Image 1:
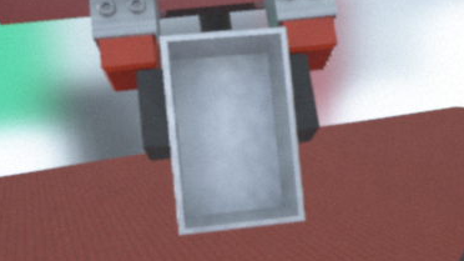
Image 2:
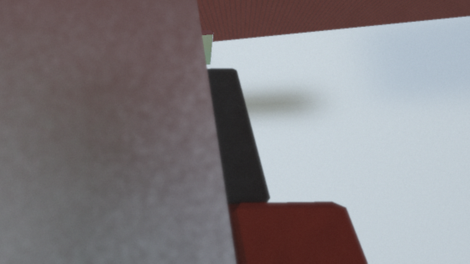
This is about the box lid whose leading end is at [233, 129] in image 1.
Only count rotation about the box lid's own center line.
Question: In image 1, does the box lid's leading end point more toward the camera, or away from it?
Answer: toward

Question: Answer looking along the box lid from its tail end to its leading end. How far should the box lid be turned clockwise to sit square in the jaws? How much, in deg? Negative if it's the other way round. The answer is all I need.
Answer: 1

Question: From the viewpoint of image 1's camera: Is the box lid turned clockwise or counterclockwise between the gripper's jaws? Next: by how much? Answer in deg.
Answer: clockwise, 1 deg

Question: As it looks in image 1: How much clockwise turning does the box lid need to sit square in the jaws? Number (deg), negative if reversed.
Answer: -1
